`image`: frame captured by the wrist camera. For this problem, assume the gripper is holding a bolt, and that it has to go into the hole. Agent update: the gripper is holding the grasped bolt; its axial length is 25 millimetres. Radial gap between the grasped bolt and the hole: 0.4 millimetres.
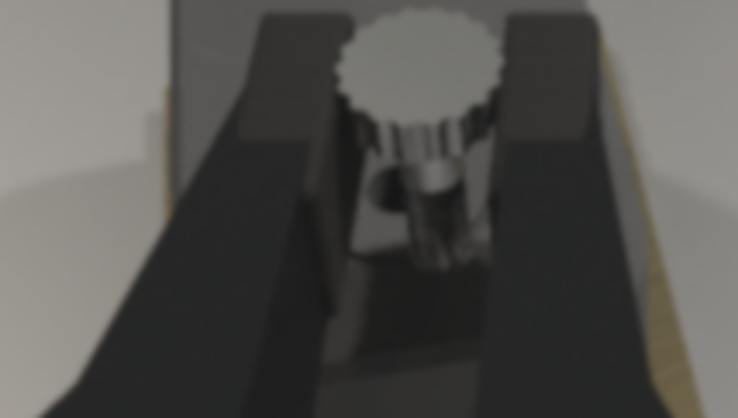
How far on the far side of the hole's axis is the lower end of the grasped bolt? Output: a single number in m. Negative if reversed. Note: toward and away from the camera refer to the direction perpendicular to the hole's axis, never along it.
-0.010
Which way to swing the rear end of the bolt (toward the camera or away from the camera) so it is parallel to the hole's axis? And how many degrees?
away, 1°
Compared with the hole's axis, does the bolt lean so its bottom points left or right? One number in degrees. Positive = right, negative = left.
0
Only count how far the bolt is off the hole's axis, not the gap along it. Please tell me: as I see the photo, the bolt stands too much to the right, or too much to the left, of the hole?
Too much to the right
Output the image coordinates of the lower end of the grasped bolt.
(441, 251)
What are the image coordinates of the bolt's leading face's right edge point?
(471, 246)
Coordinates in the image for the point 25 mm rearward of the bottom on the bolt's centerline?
(420, 66)
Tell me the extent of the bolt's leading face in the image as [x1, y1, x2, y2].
[411, 227, 472, 274]
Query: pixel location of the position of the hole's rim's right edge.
(433, 183)
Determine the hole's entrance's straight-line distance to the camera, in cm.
18.5 cm
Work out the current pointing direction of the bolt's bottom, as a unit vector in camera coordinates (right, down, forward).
[-0.01, 0.73, 0.68]
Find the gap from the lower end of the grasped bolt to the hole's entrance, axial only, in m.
0.001 m
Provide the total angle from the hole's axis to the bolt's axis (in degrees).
1°
